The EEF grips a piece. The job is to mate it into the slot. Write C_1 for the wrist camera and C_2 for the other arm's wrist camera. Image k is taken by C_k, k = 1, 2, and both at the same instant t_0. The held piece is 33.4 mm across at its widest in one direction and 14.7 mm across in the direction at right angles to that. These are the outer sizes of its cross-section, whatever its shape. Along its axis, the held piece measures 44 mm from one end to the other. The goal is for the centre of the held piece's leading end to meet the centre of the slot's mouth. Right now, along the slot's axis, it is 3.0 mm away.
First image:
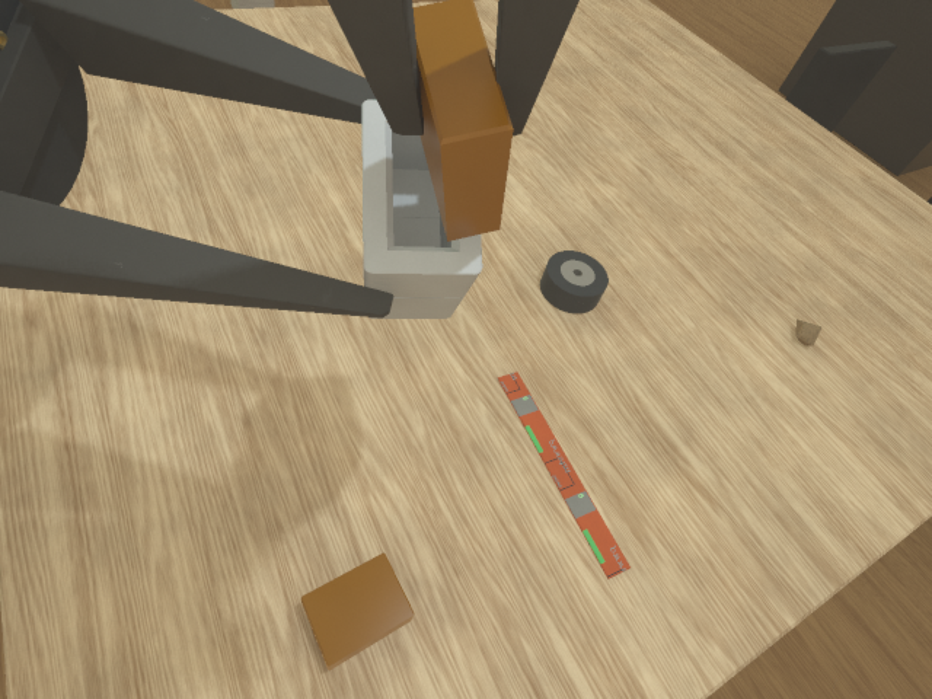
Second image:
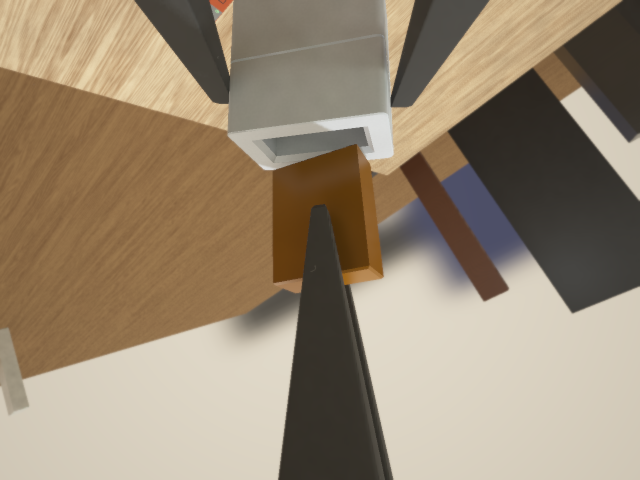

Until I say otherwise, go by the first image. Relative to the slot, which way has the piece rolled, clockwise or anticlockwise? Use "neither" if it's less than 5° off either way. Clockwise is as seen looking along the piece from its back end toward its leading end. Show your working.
Across its leading end, its midline runs from (436, 189) to (482, 179)
Matched to the slot, that would run from (435, 185) to (482, 183)
So it's rolled about 11° anticlockwise
Answer: anticlockwise

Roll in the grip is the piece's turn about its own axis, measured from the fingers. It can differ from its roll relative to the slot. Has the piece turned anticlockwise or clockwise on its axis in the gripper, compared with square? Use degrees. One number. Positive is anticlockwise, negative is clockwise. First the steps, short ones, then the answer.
Across its leading end, its midline runs from (436, 189) to (482, 179)
Square in the fingers, that would run from (435, 183) to (482, 184)
So it's rolled about 15° anticlockwise
Answer: 15

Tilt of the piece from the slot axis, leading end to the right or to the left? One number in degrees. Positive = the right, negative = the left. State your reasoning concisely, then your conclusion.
Leading end at (459, 184)
30 mm back along its center line: (457, 112)
If it were straight, that would be at (480, 123)
The difference has a component of 24.8 px to the left
At about 4.43 px/mm, that's 24.8 / 4.43 = 5.6 mm
Its back end leans asin(5.6 / 30) = 11° that way, so its leading end points to the right
Answer: 11

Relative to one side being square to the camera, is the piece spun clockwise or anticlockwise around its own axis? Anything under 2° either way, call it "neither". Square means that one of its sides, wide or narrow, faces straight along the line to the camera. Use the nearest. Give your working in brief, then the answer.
Across its leading end, its midline runs from (436, 189) to (482, 179)
Square to the camera, that would run from (435, 184) to (482, 183)
So it's rolled about 13° anticlockwise
Answer: anticlockwise

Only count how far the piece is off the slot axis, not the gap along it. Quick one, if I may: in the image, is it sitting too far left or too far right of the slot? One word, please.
right

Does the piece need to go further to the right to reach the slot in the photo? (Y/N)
N

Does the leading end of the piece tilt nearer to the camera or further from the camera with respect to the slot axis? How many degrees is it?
2° nearer

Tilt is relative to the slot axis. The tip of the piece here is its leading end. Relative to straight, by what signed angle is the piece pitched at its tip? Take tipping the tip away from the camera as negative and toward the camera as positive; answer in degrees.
+2°
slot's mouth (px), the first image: (421, 185)
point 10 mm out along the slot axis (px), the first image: (425, 168)
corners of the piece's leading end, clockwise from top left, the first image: (423, 140), (468, 131), (496, 229), (449, 239)
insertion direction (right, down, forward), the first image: [-0.17, 0.17, 0.97]
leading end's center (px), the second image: (321, 166)
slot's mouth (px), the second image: (315, 146)
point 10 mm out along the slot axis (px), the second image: (315, 174)
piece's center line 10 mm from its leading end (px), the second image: (322, 189)
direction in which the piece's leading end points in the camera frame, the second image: [-0.05, -0.93, 0.37]
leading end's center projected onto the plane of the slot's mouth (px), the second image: (321, 158)
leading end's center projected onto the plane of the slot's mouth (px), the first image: (457, 188)

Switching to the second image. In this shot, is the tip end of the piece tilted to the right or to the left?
It's tilted to the left.
